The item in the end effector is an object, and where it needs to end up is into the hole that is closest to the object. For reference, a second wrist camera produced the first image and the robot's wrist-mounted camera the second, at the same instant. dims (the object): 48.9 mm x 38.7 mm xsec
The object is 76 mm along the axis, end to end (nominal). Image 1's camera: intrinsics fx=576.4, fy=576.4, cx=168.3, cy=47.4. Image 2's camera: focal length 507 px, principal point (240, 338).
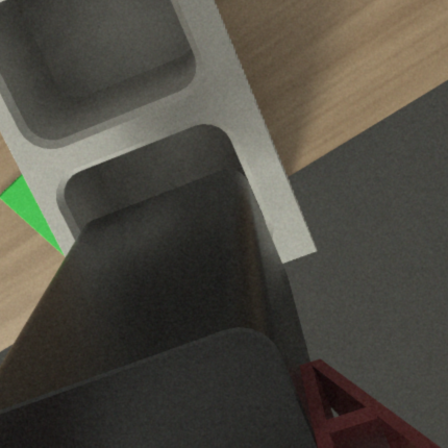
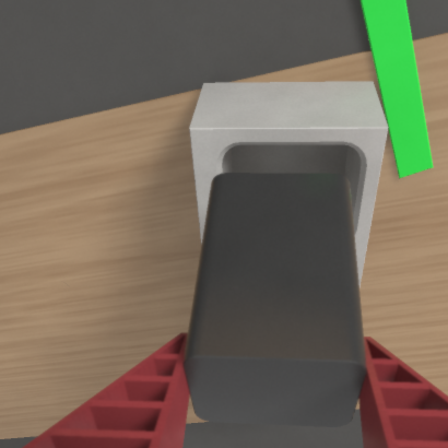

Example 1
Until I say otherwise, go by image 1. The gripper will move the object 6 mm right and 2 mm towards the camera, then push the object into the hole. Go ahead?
Not yet. That move goes the wrong way. Tilt the object's tail end 3.4 degrees right and 8.5 degrees away from the camera, pivoting on its leading end. Shift the object 6 mm left and 2 mm towards the camera. Then push it straight in.
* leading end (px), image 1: (183, 260)
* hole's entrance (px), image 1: (165, 214)
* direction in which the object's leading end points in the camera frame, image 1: [0.08, -0.07, 0.99]
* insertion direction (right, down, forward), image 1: [0.03, -0.22, 0.98]
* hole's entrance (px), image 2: (289, 199)
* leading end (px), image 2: (279, 216)
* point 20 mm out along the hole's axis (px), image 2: (289, 226)
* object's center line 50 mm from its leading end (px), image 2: (275, 322)
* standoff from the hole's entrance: 20 mm
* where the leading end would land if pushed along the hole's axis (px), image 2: (279, 188)
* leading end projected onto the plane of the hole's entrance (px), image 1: (183, 222)
